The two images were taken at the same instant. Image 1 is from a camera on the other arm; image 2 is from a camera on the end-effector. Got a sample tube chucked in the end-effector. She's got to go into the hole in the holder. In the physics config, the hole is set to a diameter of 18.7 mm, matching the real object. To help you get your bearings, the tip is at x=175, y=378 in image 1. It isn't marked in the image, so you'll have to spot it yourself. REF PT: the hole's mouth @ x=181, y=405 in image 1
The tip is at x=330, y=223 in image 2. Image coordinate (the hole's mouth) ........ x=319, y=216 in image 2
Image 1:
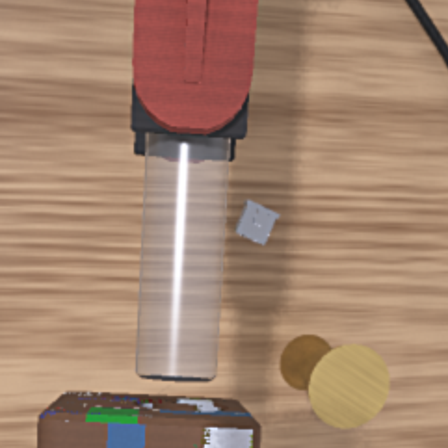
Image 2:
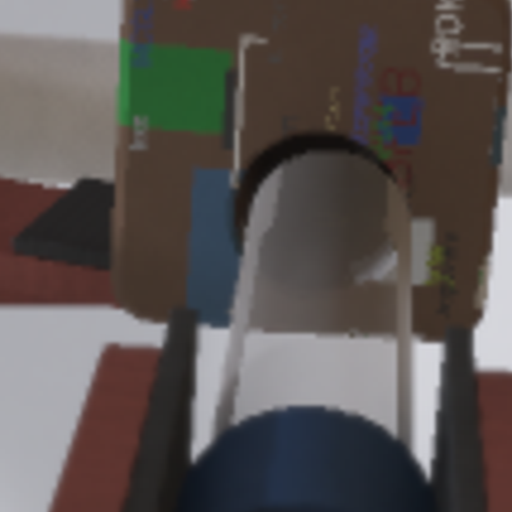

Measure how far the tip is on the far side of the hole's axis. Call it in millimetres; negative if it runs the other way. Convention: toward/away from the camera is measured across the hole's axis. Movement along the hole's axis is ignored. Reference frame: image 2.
-1.5
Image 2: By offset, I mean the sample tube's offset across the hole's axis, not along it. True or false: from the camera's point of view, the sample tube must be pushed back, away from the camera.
True
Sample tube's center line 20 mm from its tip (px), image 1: x=180, y=282
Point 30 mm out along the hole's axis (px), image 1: x=189, y=260
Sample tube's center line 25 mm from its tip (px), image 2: x=322, y=323
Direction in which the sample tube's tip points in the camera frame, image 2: [-0.05, -0.34, 0.94]
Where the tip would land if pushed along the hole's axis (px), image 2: x=331, y=204
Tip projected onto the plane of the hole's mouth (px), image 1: x=174, y=404
